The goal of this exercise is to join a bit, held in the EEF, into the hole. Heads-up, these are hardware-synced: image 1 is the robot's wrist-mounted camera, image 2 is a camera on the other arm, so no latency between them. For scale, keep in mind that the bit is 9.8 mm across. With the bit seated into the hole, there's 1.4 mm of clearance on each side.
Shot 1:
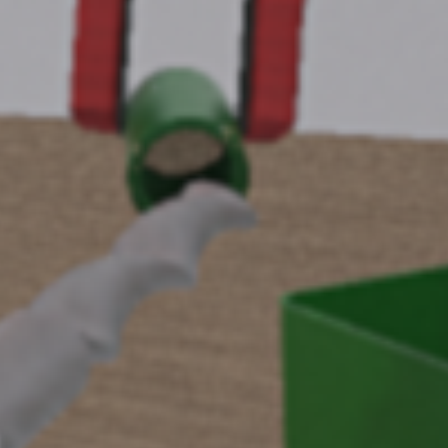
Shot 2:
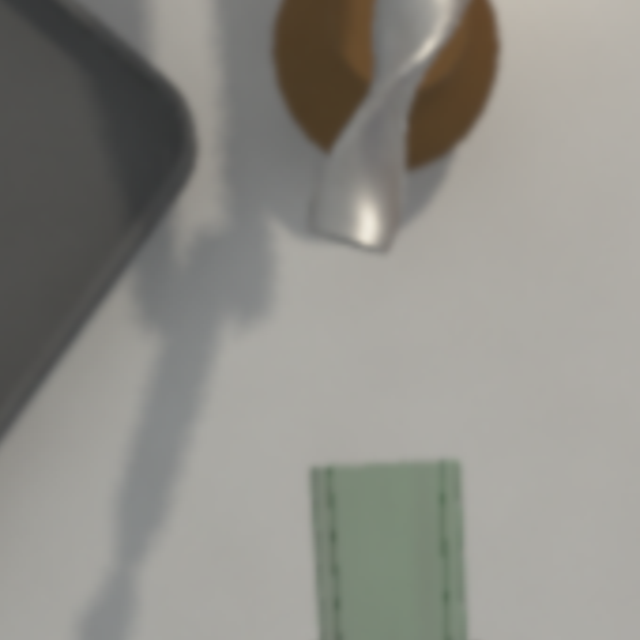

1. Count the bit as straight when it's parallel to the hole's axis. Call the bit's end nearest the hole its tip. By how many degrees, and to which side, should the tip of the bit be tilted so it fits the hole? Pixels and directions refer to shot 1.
21° to the left

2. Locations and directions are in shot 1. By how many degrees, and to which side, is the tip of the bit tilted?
21° to the right

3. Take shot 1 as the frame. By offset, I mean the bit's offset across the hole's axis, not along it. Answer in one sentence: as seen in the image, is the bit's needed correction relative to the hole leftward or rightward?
Its needed correction is leftward.

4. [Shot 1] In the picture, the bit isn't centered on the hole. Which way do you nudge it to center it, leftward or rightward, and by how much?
Leftward, 3.0 mm

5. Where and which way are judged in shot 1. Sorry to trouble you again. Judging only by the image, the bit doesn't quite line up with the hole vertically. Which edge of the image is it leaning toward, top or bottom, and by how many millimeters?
Top, 2.2 mm

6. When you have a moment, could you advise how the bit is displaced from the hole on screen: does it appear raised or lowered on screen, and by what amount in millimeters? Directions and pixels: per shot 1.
Raised, 2.2 mm

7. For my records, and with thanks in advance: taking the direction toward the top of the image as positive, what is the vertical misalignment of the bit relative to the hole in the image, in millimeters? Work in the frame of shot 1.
+2.2 mm
